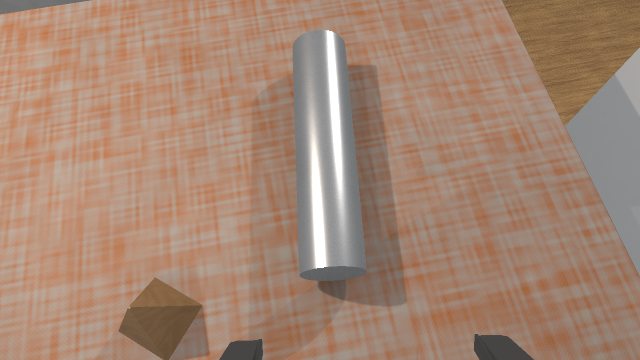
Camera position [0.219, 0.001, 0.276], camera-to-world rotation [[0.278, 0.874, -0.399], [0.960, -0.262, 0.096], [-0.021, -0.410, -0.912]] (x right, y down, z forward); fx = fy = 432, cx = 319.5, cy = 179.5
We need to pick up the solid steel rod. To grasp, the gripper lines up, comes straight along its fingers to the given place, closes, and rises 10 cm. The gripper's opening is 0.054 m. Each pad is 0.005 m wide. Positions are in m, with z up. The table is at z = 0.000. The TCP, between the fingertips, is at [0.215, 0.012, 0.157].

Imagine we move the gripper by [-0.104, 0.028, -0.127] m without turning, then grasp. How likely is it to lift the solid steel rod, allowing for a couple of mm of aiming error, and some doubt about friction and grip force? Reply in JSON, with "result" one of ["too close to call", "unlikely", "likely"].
{"result": "unlikely"}

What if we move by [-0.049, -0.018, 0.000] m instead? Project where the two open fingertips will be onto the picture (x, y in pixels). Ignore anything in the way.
[167, 194] and [348, 189]

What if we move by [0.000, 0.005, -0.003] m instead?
[282, 341] and [487, 337]

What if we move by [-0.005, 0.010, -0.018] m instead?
[301, 324] and [481, 320]

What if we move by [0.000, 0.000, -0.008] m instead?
[266, 348] and [465, 344]

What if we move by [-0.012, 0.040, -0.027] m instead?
[383, 277] and [546, 274]
